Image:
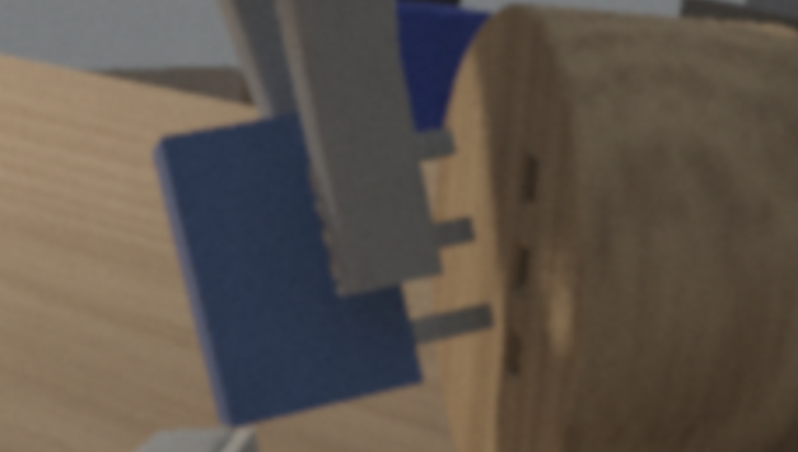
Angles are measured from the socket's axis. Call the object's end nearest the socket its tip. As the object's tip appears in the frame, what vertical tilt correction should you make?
Tip tilted down
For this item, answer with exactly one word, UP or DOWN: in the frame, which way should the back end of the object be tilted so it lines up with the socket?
UP
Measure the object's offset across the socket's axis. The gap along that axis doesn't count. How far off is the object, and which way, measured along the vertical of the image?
5.2 mm toward the top
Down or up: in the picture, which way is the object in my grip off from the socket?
up
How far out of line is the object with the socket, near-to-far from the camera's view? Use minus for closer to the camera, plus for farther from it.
+6.4 mm
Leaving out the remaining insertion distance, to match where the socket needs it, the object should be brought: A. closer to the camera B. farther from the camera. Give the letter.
A
